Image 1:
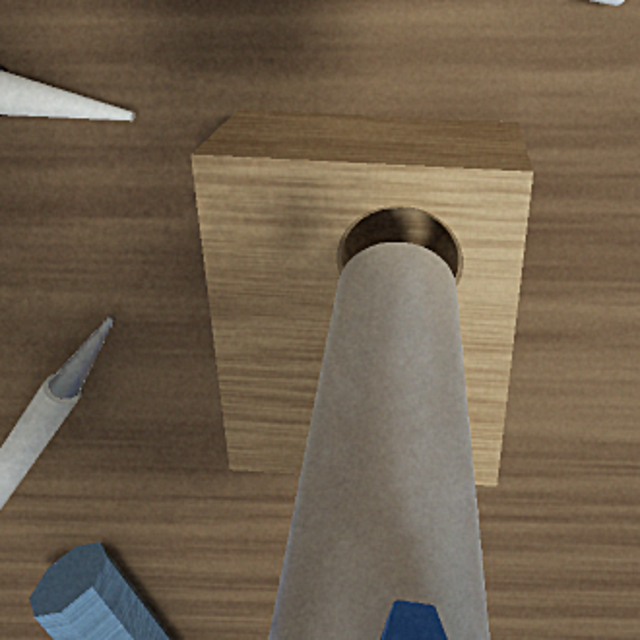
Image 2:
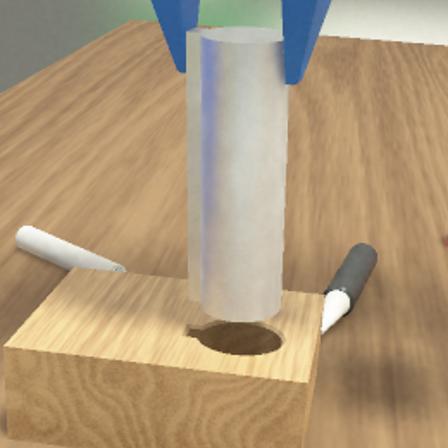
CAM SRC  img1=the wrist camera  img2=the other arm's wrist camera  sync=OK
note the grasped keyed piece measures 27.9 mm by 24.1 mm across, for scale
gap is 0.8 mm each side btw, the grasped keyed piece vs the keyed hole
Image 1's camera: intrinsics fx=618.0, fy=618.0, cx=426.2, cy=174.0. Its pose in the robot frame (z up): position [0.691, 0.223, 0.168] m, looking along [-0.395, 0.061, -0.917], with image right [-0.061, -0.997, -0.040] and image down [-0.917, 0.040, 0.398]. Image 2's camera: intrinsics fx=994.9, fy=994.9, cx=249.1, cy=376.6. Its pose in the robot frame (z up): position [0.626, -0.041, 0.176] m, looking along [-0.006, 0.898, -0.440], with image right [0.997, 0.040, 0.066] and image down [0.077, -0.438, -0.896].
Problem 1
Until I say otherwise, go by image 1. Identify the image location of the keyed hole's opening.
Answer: [399, 262]
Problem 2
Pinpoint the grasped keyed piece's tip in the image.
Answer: [397, 292]
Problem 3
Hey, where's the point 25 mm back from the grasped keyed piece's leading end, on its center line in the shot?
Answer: [392, 384]
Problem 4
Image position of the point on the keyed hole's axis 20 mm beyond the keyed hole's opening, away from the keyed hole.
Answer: [391, 319]
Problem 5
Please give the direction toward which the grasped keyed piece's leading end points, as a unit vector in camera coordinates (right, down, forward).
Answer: [-0.01, -0.44, 0.90]
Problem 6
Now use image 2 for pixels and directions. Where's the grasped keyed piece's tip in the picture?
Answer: [240, 305]
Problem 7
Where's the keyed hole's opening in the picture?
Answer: [240, 336]
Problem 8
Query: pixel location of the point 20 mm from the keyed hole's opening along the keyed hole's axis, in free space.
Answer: [245, 275]
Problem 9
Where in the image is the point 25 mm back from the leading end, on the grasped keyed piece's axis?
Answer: [242, 226]
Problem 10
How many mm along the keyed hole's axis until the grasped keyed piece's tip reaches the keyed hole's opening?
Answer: 10 mm
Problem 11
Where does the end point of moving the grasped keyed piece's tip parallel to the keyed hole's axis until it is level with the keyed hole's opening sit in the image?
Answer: [238, 336]
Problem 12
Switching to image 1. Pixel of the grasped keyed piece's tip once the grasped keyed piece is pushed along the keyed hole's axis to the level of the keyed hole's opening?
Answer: [401, 265]
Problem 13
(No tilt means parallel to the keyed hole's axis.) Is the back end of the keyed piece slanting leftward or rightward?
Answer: It slants rightward.
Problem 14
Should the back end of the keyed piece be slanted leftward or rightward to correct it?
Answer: It should be slanted leftward.
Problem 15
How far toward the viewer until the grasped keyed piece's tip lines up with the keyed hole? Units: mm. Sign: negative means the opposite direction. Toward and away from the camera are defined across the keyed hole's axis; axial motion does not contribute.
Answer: 1
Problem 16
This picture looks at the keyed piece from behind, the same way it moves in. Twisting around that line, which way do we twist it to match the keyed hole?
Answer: Counterclockwise.
